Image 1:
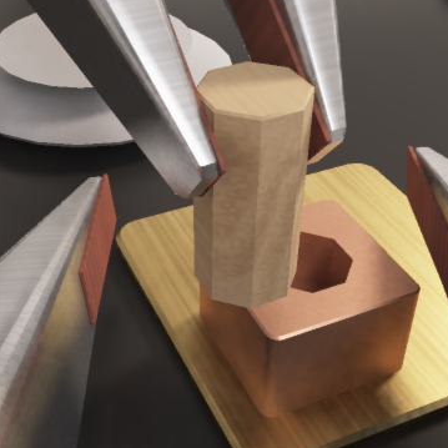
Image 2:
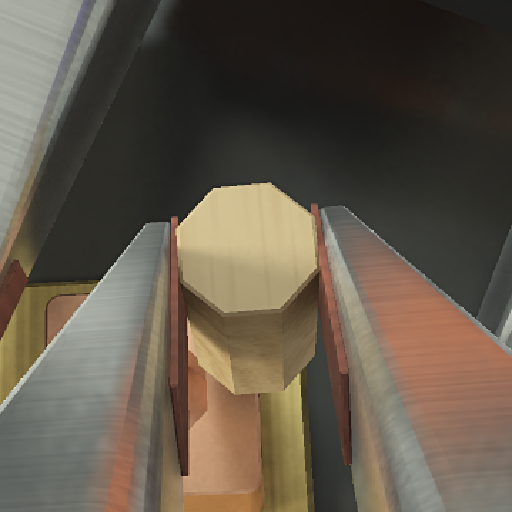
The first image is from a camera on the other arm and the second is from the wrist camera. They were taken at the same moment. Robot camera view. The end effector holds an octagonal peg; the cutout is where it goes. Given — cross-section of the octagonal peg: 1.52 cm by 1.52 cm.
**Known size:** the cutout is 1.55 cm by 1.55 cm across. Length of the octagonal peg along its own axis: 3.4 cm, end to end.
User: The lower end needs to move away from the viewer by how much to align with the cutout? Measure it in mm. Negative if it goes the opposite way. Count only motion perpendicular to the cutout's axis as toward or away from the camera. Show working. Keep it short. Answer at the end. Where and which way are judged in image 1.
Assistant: Image 1: lower end at (245, 274), cutout at (305, 260)
Image 2: lower end at (254, 338), cutout at (150, 390)
Let g be the gap along the axis, d the offset away from image 1's camera, and s the offset to the right in image 1
s ≈ -9.9 mm
In image 1 it looks -3.4 mm out along the axis: 0.76 g + 0.64 d + 0.03 s = -3.4
In image 2 it looks 1.5 mm out along the axis: 0.27 g - 0.61 d + 0.74 s = 1.5
Solving: g = 5.9 mm, d = -11.9 mm
Final answer: 11.9

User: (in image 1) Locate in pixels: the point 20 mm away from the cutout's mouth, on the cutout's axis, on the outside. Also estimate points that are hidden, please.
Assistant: (316, 165)

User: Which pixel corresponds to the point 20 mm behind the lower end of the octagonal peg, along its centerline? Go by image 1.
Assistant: (250, 171)

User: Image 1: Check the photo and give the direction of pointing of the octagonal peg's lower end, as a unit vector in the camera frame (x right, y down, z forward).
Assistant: [0.01, 0.80, 0.60]

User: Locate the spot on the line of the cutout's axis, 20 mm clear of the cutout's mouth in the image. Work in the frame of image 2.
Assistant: (134, 348)

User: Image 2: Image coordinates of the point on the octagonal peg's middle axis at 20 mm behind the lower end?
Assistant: (250, 288)

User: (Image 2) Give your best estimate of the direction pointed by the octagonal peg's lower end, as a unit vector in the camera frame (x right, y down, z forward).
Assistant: [0.11, 0.32, 0.94]

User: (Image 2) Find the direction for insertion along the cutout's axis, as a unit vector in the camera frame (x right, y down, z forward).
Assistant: [0.11, 0.32, 0.94]

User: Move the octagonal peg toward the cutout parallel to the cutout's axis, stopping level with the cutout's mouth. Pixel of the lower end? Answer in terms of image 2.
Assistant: (255, 351)

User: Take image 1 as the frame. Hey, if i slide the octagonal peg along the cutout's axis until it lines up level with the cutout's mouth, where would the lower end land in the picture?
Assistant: (243, 301)
